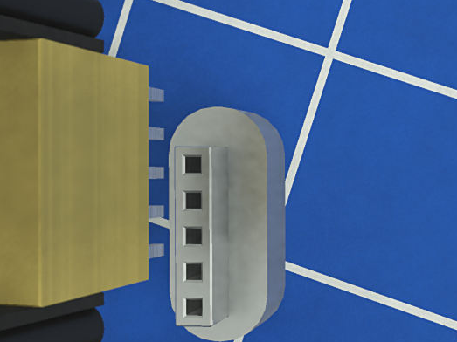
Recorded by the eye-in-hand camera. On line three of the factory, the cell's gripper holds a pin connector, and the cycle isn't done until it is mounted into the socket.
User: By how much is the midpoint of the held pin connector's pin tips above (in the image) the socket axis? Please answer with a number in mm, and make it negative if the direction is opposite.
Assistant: 15
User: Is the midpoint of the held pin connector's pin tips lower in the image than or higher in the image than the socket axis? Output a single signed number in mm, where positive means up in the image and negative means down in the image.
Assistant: 15
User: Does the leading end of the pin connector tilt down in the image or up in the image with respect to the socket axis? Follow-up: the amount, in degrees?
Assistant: 1.9 degrees down
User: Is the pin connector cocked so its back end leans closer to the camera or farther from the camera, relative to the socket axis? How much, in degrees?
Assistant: 6.2 degrees farther
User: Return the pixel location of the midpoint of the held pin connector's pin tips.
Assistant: (158, 172)
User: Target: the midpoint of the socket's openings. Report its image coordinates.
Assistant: (192, 236)
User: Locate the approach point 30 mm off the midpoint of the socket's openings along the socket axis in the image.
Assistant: (110, 257)
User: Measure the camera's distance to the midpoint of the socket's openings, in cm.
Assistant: 15.0 cm
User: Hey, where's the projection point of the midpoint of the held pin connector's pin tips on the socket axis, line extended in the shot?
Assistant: (171, 242)
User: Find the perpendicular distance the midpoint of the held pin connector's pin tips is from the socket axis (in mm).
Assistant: 15
